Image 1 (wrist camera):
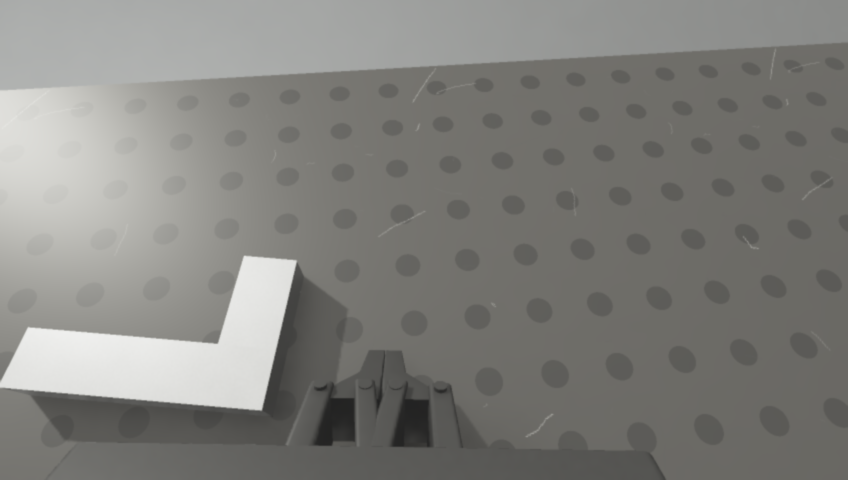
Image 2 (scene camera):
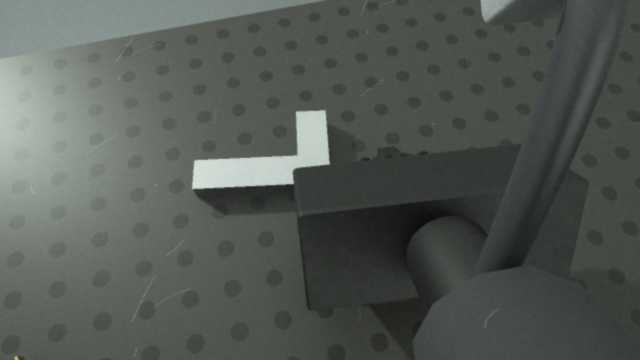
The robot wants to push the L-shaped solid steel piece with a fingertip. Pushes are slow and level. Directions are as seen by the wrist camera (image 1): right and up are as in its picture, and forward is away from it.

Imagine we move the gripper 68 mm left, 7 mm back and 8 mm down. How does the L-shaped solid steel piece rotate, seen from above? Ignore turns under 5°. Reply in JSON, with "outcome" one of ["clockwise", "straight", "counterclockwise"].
{"outcome": "clockwise"}

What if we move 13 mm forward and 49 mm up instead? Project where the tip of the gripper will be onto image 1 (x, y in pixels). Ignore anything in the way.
(387, 245)

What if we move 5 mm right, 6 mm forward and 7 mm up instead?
(397, 349)

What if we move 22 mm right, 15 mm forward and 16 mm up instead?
(439, 323)
